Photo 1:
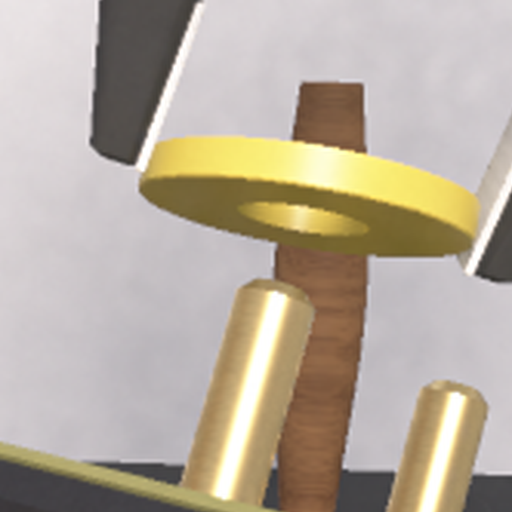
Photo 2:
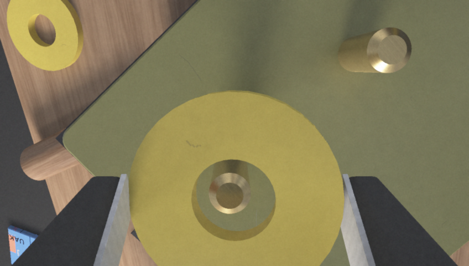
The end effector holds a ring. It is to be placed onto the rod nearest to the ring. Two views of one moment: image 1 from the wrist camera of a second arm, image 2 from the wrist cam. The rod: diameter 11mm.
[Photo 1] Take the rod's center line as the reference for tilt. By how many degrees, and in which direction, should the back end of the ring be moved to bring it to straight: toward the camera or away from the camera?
2°, away from the camera
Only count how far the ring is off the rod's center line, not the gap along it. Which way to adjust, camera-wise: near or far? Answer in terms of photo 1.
Near.
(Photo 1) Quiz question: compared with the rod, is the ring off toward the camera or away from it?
Away from it
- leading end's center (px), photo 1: [303, 219]
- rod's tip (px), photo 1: [279, 286]
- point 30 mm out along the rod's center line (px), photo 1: [338, 80]
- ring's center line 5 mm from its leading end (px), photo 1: [309, 184]
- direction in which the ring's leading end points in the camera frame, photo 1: [-0.19, 0.97, -0.13]
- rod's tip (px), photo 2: [229, 195]
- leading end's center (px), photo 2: [235, 193]
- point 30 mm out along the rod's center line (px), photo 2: [227, 248]
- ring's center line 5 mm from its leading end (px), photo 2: [233, 200]
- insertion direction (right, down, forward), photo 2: [0.00, -0.16, 0.99]
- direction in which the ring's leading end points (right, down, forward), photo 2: [0.10, -0.17, 0.98]
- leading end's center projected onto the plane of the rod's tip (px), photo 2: [235, 180]
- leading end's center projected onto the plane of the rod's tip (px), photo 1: [282, 292]
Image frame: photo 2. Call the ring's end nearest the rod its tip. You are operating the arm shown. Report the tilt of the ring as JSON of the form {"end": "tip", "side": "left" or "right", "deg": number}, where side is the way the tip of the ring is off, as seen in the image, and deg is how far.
{"end": "tip", "side": "right", "deg": 6}
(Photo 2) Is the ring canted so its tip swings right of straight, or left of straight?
Right
